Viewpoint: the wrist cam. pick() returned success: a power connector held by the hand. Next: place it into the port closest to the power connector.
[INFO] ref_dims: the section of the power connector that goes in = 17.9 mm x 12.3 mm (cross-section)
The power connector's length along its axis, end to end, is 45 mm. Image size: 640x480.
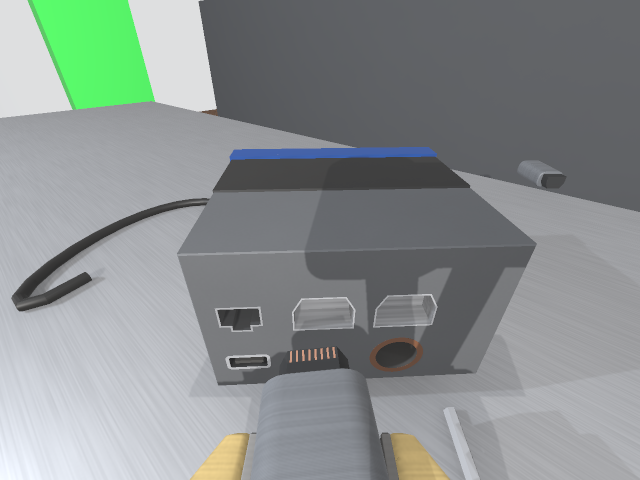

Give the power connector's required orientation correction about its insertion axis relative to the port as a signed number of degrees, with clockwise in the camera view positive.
4°
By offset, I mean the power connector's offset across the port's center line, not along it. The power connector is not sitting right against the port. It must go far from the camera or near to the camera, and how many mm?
Near to the camera, by 1.7 mm.
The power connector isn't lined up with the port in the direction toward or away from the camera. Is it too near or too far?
Too far
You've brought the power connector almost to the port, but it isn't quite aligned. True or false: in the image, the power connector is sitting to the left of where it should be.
True
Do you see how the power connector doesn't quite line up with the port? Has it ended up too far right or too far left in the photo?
It's ended up too far left.
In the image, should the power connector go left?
No
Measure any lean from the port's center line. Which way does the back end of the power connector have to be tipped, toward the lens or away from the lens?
Away from the lens
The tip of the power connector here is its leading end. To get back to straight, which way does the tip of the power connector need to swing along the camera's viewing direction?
Toward the camera
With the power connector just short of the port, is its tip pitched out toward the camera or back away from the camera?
Back away from the camera
